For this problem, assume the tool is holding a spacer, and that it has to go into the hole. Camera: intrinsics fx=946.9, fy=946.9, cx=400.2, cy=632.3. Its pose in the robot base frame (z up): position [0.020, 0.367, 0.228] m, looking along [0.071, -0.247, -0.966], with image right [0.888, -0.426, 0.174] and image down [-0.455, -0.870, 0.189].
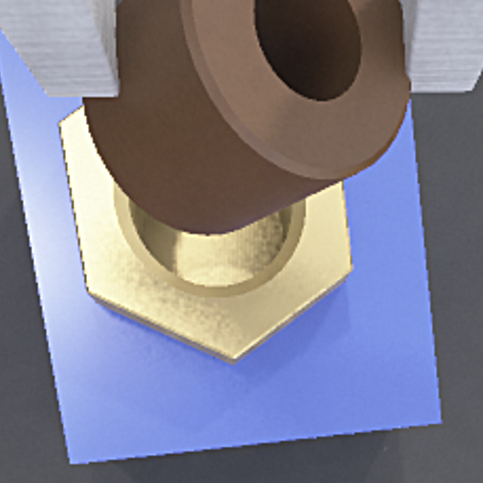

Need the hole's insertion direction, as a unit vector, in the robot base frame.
[0.00, 0.00, -1.00]
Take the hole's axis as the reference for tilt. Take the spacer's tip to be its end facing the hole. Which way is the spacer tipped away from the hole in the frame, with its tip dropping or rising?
dropping
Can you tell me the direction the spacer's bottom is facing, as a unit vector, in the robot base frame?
[-0.42, 0.16, -0.89]
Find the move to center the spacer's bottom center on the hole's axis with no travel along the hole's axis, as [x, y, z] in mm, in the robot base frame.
[1.9, 0.5, 0.0]
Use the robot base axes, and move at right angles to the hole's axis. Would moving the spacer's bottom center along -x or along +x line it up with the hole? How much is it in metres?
+x, 0.002 m
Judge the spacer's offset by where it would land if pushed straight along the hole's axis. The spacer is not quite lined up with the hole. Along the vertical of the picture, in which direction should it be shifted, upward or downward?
Upward
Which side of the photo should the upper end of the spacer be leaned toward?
The left.
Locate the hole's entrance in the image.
(211, 198)
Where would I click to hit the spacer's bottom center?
(190, 119)
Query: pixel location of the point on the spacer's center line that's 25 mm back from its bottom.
(308, 33)
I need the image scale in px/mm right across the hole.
6.8
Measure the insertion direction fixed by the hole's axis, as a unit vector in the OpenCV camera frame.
[-0.17, -0.19, 0.97]
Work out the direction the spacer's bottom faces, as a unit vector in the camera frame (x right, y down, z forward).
[-0.59, -0.12, 0.79]
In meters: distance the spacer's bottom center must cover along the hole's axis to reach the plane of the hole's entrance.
Unclear when looking along the axis: probably 0.030 to 0.047 m. A side view would settle it.
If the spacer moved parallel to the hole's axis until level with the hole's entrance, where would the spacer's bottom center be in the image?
(201, 206)
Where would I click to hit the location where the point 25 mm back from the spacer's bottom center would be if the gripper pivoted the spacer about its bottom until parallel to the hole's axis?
(179, 20)
